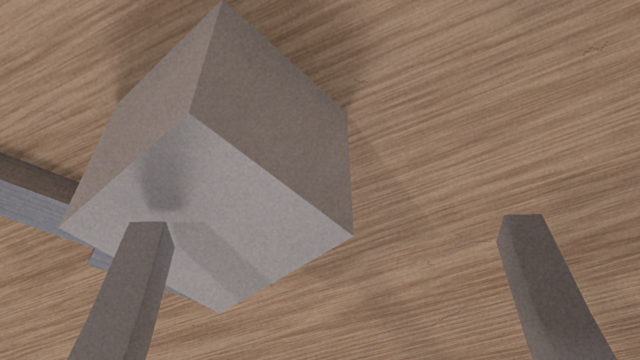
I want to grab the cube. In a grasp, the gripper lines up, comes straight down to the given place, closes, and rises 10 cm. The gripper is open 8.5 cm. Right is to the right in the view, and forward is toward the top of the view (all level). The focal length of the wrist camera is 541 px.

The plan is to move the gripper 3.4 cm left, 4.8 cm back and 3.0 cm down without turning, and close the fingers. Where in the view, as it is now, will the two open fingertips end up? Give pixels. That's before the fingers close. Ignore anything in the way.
(118, 259) and (353, 255)

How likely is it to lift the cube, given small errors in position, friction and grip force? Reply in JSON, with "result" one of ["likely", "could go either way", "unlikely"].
{"result": "unlikely"}

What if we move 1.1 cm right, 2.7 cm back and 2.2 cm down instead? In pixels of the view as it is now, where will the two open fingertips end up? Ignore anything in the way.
(233, 239) and (496, 234)

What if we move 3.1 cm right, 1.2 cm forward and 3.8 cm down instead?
(293, 112) and (584, 105)
